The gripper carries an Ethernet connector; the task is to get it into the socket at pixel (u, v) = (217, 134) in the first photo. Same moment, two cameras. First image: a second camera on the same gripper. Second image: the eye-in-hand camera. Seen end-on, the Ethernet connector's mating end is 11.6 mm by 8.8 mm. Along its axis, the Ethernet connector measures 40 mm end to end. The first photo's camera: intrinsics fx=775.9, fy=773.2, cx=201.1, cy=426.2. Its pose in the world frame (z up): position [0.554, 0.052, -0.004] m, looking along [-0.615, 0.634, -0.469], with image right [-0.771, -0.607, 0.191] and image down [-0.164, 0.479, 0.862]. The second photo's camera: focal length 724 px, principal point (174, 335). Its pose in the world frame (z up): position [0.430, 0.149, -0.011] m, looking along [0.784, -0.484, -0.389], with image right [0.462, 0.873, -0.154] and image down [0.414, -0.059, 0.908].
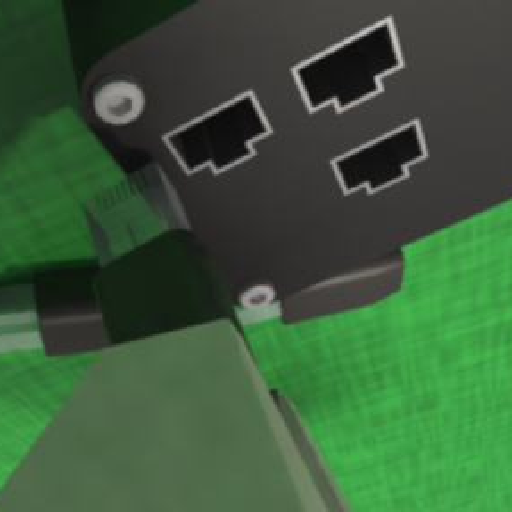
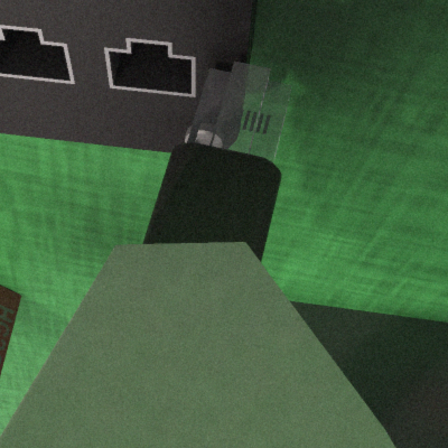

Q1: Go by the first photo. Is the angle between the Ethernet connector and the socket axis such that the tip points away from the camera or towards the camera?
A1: away

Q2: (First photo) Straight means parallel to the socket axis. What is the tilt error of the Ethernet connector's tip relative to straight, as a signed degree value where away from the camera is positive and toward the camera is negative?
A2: +2°

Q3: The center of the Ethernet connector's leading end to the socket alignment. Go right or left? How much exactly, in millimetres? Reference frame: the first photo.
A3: right, 13.7 mm

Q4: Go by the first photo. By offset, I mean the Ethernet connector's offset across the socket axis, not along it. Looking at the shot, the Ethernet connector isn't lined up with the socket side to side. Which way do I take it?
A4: Right

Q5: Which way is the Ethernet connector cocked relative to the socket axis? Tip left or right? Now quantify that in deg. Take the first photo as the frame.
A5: left, 5°

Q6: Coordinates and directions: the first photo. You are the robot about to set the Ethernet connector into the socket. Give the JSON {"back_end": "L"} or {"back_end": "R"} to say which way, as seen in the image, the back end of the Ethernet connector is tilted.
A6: {"back_end": "R"}

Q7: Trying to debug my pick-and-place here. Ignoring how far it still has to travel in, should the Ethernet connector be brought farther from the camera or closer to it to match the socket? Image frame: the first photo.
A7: Closer

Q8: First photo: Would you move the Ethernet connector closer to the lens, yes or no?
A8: Yes
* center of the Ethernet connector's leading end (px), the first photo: (129, 195)
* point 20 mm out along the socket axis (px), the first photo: (251, 246)
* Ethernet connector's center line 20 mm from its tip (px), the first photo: (165, 303)
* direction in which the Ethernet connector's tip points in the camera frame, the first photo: [-0.28, -0.82, 0.50]
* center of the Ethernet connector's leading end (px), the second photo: (248, 91)
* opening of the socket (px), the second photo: (151, 72)
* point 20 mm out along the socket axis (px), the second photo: (126, 186)
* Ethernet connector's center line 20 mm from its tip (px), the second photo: (216, 207)
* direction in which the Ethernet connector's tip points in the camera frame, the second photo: [0.25, -0.89, 0.38]
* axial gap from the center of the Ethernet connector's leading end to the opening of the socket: 2.1 mm
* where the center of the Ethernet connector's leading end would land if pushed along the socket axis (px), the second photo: (250, 80)
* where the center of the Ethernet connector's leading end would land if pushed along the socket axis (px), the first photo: (126, 185)
